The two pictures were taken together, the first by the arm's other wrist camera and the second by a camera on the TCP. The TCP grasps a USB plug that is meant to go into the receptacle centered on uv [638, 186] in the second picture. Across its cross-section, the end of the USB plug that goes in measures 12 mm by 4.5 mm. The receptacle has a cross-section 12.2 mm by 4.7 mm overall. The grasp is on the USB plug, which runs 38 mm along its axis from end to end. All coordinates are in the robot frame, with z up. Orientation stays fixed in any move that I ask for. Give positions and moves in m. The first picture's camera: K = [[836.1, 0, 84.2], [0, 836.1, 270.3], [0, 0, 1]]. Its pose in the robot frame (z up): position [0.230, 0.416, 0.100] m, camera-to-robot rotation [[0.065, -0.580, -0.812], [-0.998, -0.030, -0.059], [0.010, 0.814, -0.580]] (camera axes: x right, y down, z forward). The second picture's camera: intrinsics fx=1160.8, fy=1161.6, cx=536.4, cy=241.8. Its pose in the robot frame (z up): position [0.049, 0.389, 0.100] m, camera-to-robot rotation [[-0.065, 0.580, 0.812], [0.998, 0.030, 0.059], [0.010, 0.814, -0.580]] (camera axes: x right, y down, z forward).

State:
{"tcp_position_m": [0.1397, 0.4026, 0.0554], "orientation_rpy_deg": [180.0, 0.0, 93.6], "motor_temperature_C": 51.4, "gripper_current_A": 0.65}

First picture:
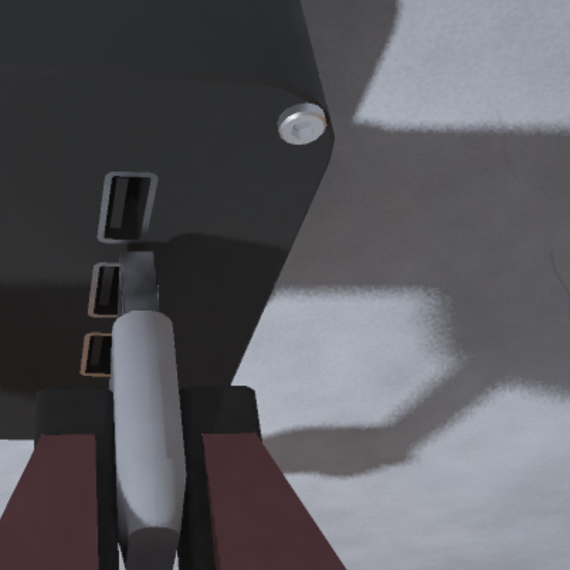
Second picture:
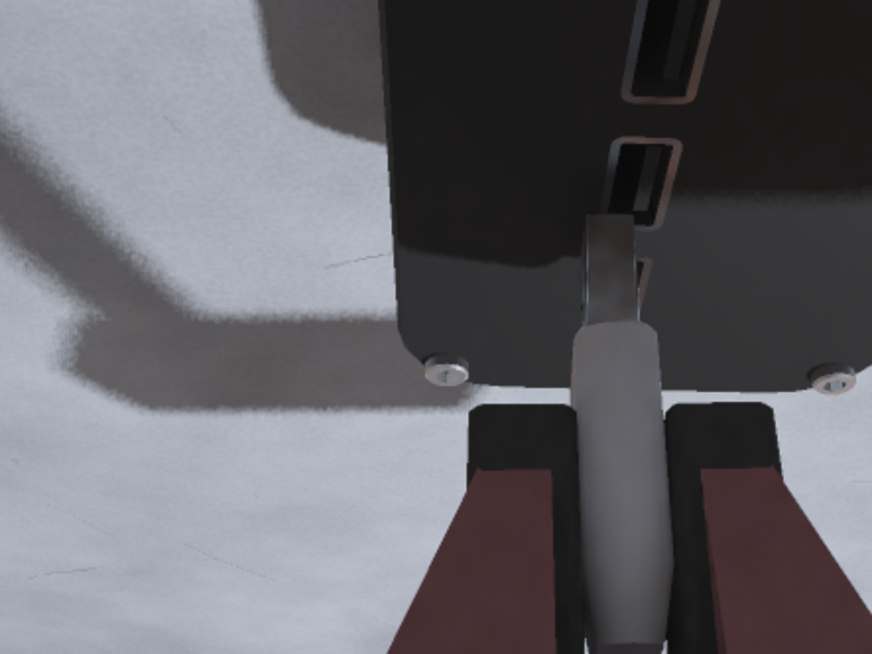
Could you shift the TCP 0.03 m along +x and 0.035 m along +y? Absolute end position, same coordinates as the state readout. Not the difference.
[0.1697, 0.4376, 0.0554]

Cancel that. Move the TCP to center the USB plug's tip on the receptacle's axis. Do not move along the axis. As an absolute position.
[0.1335, 0.4050, 0.0554]
